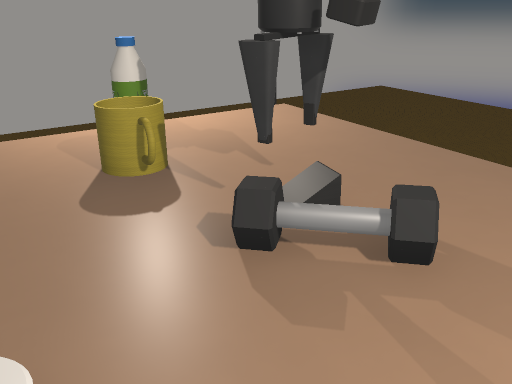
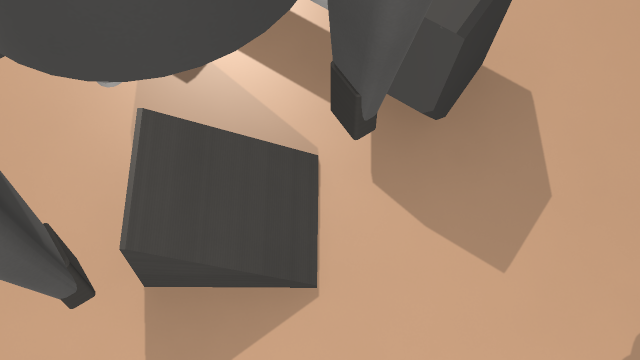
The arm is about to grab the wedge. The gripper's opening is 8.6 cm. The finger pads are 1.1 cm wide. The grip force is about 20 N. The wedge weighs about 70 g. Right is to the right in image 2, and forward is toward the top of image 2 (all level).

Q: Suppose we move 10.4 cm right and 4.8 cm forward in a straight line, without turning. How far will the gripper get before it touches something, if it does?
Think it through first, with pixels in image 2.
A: Path of the gripper's tip: [219, 197] to [555, 56]
Height above the table: 7.7 cm to 7.7 cm
Nothing is in the way.
Answer: All the way
